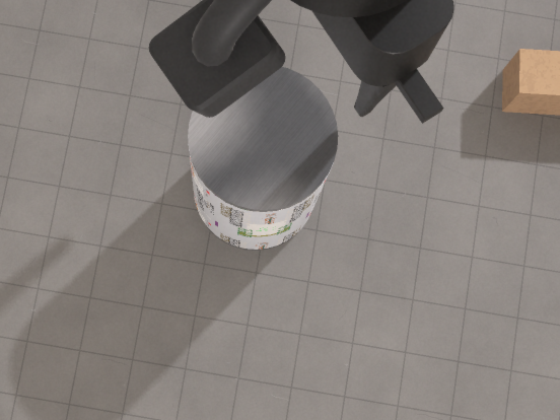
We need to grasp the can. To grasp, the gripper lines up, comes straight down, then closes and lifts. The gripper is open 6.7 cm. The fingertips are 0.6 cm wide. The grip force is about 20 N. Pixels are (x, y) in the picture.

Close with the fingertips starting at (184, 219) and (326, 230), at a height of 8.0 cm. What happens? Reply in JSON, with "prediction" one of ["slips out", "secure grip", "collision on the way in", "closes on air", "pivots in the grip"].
{"prediction": "slips out"}
